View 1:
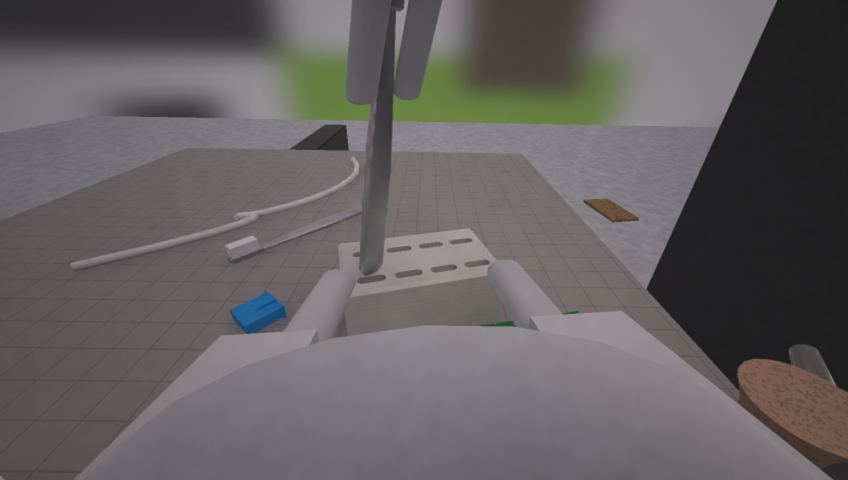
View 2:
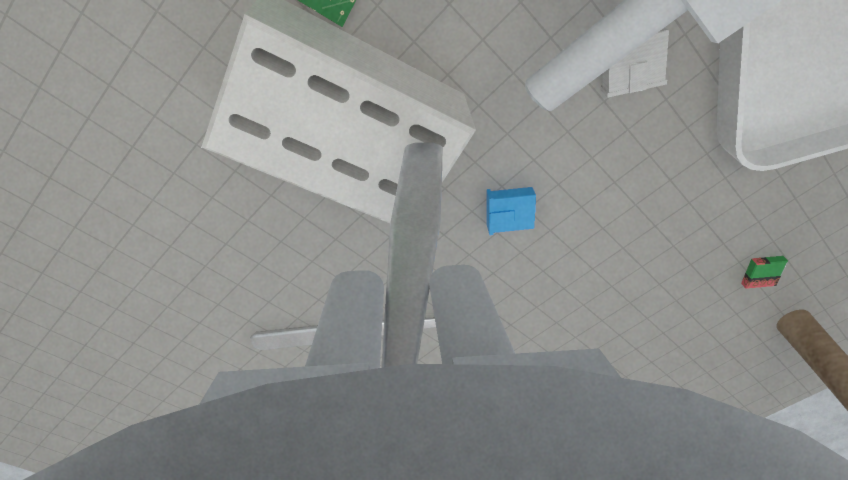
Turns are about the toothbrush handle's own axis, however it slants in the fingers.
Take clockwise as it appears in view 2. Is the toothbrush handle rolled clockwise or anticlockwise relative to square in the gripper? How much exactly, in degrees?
0°
